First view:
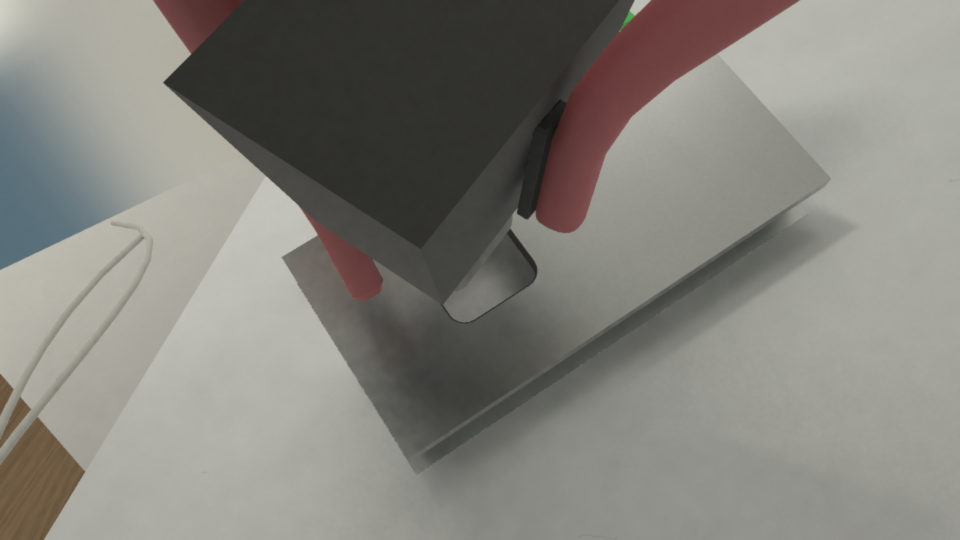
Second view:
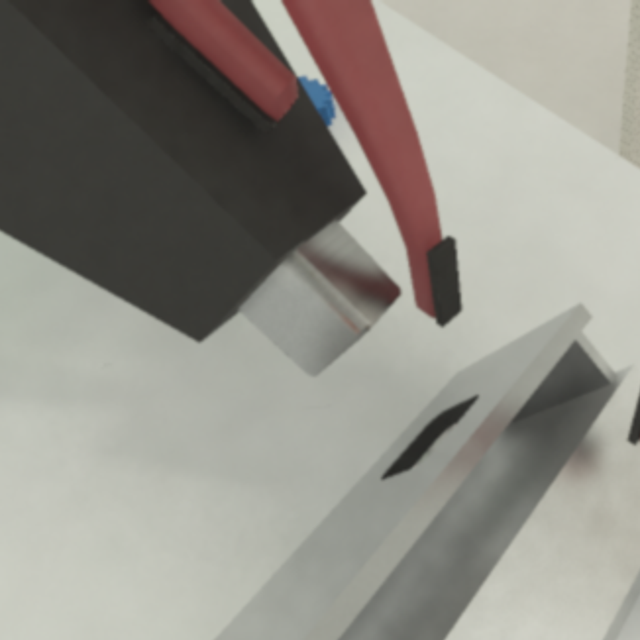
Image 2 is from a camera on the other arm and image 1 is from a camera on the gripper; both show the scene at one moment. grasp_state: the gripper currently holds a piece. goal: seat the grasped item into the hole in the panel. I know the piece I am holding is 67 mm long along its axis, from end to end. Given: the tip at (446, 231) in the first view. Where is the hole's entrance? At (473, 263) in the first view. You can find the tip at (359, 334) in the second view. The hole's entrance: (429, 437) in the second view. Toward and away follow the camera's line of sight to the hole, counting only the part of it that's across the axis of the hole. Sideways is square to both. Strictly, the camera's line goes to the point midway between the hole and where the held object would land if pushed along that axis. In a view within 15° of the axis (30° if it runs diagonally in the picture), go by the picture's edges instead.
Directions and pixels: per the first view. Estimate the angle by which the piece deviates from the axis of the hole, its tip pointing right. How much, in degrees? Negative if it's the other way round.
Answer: -2
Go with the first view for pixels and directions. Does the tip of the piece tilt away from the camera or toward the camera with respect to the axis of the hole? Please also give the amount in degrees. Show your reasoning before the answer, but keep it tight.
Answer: If it were straight, the piece would be seen about 24° from end-on
It's seen about 26° from end-on
Its tail end leans 26 - 24 = 2° away from the camera, so its tip points toward the camera
=> toward, 2°
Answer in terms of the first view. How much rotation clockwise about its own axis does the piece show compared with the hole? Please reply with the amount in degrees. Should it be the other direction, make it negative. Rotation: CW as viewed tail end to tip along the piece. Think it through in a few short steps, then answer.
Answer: Across its tip, its midline runs from (406, 206) to (486, 257)
Matched to the hole, that would run from (420, 195) to (473, 269)
So it's rolled about 21° counterclockwise
=> -21
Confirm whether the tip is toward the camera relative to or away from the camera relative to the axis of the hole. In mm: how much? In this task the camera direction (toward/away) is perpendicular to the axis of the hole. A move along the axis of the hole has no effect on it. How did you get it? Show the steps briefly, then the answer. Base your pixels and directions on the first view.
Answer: The first view: tip at (446, 231), hole at (473, 263)
The second view: tip at (359, 334), hole at (429, 437)
Let g be the gap along the axis, d the offset away from the first view's camera, and s the offset to the right in the first view
s ≈ -4.9 mm
In the first view it looks 7.0 mm out along the axis: 0.36 g + 0.93 d + 0.03 s = 7.0
In the second view it looks 25.9 mm out along the axis: 0.98 g - 0.18 d - 0.01 s = 25.9
Solving: g = 25.9 mm, d = -2.4 mm
=> toward, 2.4 mm
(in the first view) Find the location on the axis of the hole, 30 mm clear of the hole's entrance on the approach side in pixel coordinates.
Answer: (466, 209)
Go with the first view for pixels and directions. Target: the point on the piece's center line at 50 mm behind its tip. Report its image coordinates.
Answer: (427, 88)
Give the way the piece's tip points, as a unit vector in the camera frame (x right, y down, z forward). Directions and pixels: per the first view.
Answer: [0.02, 0.39, 0.92]
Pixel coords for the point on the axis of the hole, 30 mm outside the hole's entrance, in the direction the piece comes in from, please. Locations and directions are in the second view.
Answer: (327, 334)
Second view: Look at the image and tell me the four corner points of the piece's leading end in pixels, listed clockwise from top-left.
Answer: (351, 336), (405, 289), (367, 332), (310, 381)
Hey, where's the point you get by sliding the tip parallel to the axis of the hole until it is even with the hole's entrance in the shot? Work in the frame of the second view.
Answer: (442, 421)
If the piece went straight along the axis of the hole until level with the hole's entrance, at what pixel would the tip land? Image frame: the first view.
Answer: (454, 275)
